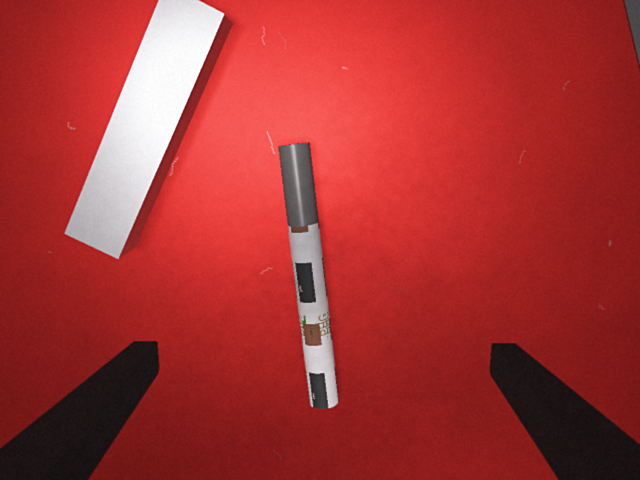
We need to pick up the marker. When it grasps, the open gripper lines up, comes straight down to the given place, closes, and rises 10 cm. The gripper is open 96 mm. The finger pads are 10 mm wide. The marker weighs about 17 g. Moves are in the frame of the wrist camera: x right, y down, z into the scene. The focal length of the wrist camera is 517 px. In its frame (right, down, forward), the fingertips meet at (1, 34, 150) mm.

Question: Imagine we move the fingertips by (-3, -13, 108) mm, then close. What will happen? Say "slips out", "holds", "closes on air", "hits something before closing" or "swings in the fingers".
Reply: closes on air

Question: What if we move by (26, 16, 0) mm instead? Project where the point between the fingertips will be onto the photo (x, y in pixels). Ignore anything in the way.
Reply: (412, 410)

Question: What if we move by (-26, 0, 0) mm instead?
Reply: (235, 356)
